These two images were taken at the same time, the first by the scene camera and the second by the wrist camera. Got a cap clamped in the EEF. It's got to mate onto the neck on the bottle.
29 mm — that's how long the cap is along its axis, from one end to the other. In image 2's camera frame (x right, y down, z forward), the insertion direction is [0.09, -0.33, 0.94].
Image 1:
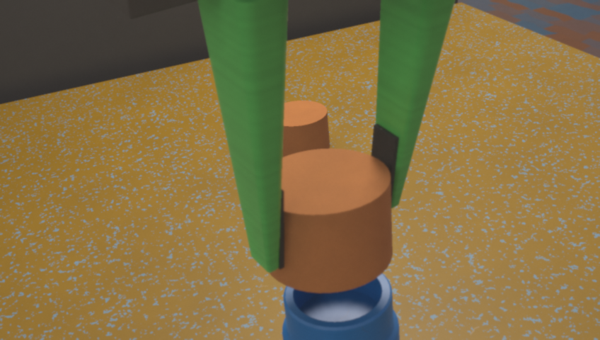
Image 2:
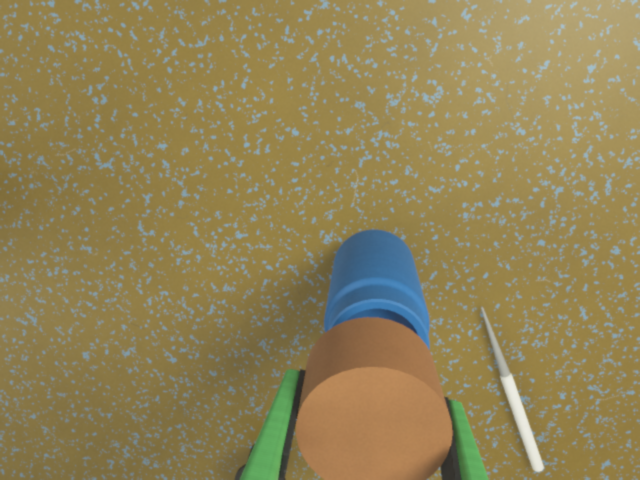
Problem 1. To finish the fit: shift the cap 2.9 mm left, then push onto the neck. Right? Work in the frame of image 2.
No. That move goes the wrong way. Move the cap 2.9 mm right. Then guide it straight on.
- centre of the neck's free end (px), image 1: (337, 291)
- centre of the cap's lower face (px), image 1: (328, 253)
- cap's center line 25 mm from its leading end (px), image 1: (322, 189)
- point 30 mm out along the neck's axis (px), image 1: (331, 220)
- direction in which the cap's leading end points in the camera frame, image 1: [0.09, 0.88, 0.47]
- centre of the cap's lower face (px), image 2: (369, 374)
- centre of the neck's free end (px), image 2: (377, 346)
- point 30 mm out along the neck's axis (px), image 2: (379, 397)
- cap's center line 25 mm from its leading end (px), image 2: (372, 425)
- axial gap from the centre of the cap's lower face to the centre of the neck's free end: 18.2 mm
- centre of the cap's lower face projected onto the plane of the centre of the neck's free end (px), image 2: (369, 346)
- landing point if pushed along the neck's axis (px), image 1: (331, 295)
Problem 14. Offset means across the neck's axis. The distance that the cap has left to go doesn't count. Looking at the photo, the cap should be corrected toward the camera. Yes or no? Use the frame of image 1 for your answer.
No
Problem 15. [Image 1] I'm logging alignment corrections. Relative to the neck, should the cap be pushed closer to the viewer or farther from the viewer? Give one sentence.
It should be pushed farther from the viewer.
